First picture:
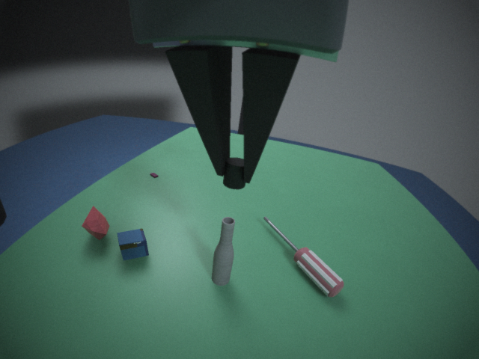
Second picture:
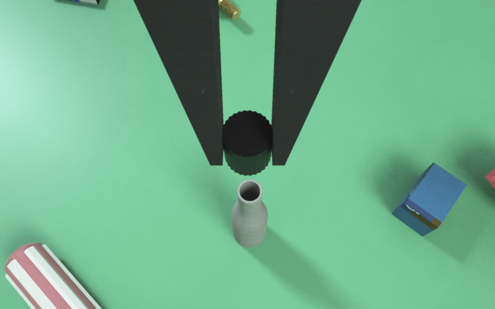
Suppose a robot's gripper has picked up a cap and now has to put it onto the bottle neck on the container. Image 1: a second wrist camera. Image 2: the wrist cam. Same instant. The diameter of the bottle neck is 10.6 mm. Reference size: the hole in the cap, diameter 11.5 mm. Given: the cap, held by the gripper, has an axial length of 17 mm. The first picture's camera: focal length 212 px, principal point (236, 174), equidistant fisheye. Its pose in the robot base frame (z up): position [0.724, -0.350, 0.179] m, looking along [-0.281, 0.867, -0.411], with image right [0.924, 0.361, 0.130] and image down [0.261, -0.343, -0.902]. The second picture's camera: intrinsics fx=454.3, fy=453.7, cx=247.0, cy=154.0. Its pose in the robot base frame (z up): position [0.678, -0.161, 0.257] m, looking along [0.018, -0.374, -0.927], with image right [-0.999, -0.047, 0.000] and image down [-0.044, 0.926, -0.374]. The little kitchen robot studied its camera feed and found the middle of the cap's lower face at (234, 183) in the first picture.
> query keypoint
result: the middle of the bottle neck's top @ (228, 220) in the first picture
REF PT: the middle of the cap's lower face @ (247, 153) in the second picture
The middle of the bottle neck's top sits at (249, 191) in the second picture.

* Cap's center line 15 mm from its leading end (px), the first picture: (237, 164)
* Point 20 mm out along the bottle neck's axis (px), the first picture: (231, 199)
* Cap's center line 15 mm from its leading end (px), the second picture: (247, 136)
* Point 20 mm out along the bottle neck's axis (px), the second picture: (250, 175)
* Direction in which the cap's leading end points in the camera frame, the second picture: [0.01, 0.37, 0.93]
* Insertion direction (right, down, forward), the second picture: [0.00, 0.37, 0.93]
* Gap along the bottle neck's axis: 35.2 mm
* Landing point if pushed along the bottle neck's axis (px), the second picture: (247, 185)
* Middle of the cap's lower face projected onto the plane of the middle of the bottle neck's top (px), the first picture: (228, 222)
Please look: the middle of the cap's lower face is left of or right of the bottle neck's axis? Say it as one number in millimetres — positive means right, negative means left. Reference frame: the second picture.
-0.9
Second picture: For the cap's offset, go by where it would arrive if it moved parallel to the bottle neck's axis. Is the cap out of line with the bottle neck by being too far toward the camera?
No
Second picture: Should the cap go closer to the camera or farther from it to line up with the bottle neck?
Closer
